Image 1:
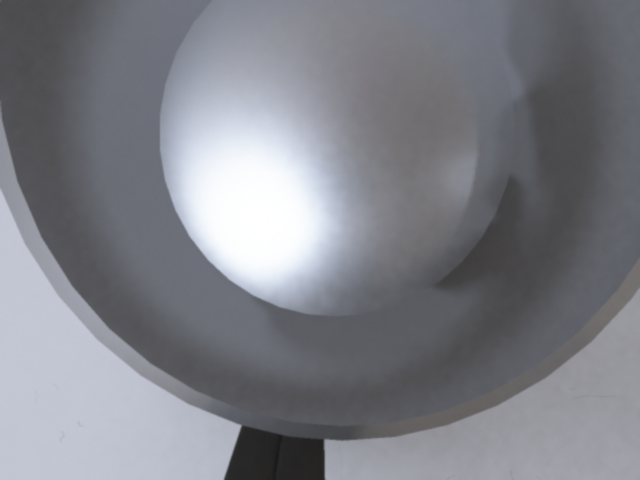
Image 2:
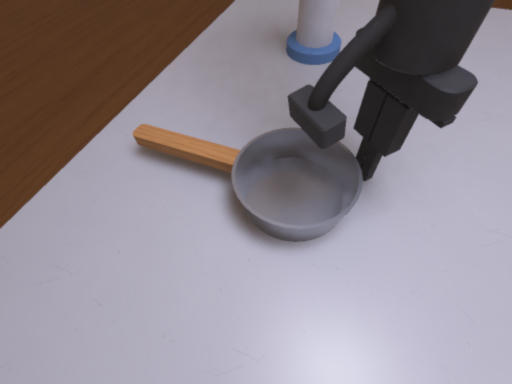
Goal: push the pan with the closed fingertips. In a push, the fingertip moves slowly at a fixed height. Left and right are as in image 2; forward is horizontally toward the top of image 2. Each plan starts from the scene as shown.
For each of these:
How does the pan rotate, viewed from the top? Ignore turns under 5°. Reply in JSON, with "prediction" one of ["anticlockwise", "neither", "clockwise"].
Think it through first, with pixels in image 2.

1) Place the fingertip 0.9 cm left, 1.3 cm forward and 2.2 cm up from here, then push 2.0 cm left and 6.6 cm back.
Center of mass: (283, 184)
Path: (356, 150) to (349, 201)
Looking along the push, its line passes 6.7 cm left of the center of mass.
Pushing on the left turns it clockwise.
Answer: {"prediction": "clockwise"}

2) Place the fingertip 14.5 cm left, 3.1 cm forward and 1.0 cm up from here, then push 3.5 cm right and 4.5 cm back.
Center of mass: (283, 184)
Path: (233, 149) to (264, 179)
Looking along the push, its line passes 1.3 cm right of the center of mass.
Pushing on the right turns it counterclockwise.
Answer: {"prediction": "anticlockwise"}

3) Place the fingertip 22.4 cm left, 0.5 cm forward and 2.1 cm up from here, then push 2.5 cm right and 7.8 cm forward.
Center of mass: (283, 184)
Path: (159, 161) to (190, 114)
Looking along the push, its line passes 13.6 cm left of the center of mass.
Pushing on the left turns it clockwise.
Answer: {"prediction": "clockwise"}
